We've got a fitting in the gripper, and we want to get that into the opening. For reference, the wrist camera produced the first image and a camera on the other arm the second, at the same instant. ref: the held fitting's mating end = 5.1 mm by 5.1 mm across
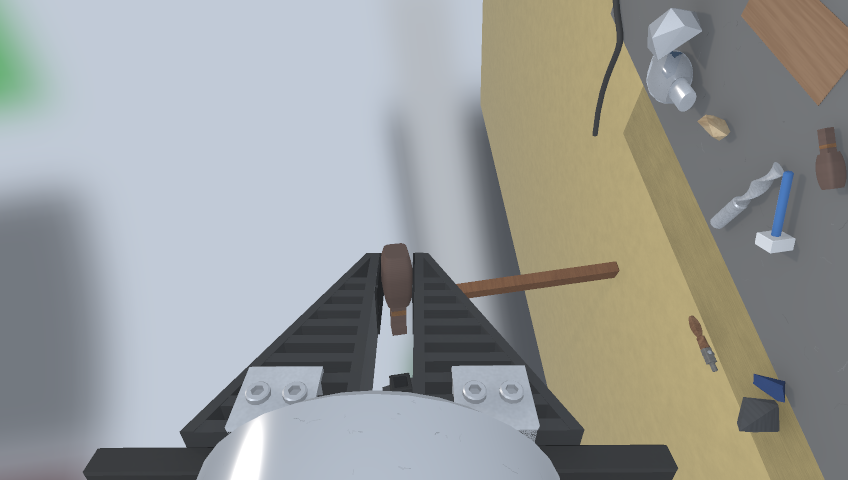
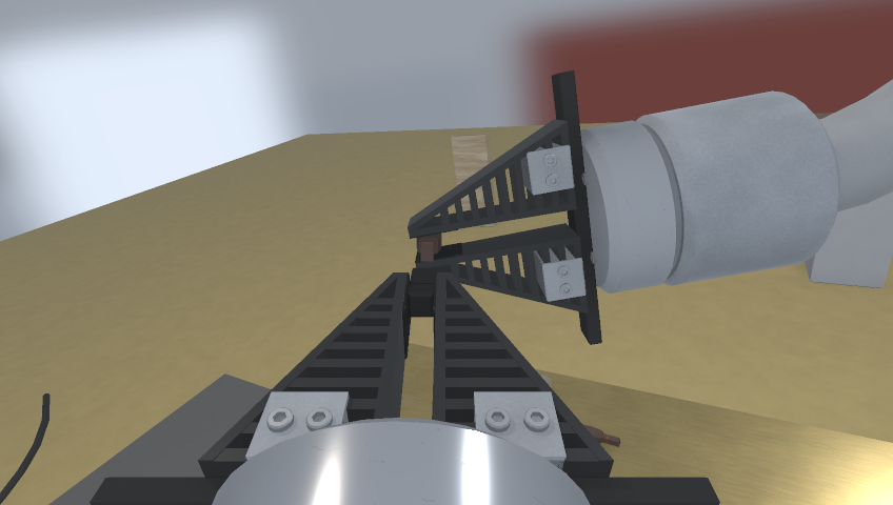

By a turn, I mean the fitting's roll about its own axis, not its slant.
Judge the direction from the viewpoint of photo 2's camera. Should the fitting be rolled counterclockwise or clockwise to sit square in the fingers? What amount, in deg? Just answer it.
Counterclockwise, 11°

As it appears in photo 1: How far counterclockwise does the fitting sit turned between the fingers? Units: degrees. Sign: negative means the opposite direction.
11

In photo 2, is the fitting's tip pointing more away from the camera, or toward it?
Toward

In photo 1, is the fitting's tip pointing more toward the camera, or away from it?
Away

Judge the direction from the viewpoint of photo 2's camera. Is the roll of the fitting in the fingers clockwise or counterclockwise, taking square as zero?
Clockwise
